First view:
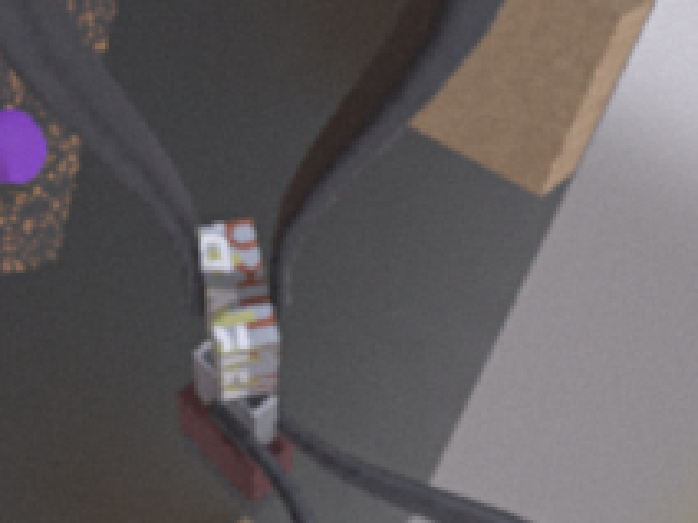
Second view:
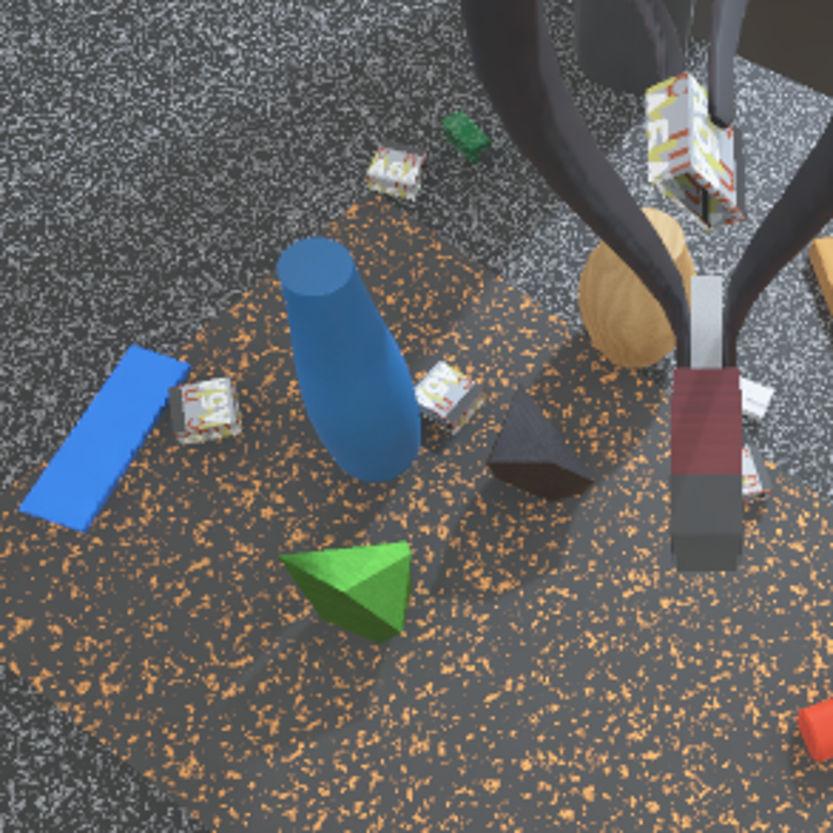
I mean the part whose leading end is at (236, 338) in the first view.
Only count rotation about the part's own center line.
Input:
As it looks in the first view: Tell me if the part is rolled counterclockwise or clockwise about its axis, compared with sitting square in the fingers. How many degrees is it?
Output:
Counterclockwise, 10.9 degrees

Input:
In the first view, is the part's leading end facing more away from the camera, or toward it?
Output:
Away
